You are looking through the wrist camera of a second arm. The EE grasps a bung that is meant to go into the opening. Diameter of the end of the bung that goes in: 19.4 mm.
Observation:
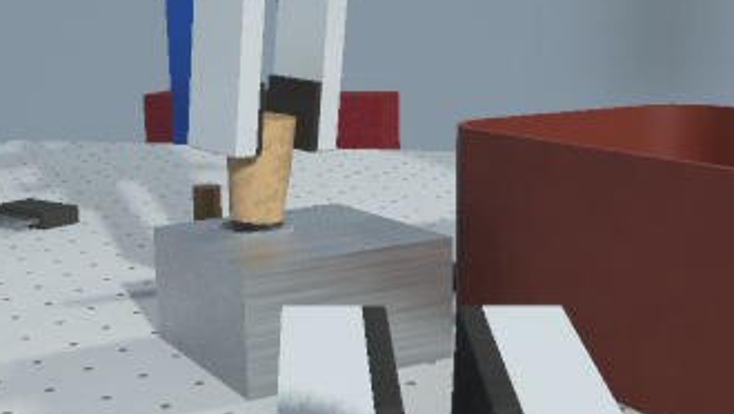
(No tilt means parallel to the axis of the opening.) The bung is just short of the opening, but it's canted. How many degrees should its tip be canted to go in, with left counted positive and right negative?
-5.5°

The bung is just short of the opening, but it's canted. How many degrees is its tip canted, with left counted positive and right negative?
+5.5°

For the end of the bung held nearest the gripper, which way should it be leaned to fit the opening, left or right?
left

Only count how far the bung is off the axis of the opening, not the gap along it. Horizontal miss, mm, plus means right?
1.5 mm

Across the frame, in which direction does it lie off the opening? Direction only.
right

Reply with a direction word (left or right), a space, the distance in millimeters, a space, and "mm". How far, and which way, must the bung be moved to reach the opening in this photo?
left 1.5 mm
